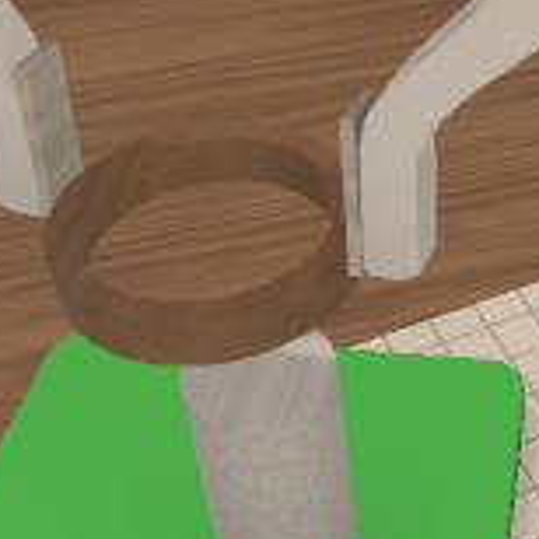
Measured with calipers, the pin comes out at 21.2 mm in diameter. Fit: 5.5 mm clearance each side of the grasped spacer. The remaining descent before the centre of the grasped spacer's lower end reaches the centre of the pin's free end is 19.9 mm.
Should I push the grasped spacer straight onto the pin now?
Yes. It's lined up and straight, so slide it straight on.
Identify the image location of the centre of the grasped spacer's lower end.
(215, 257)
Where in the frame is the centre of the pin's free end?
(258, 369)
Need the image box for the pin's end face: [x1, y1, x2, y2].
[180, 316, 335, 428]
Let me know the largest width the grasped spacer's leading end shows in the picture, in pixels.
315
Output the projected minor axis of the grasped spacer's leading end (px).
197
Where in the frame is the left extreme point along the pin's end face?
(180, 386)
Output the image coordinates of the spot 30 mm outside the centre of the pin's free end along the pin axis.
(228, 201)
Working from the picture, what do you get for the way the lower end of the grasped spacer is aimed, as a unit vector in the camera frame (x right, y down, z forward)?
[-0.01, 0.78, 0.62]
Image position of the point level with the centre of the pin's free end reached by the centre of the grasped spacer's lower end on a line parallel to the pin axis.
(236, 364)
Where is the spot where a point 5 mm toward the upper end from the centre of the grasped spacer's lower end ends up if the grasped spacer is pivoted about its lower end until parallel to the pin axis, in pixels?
(209, 227)
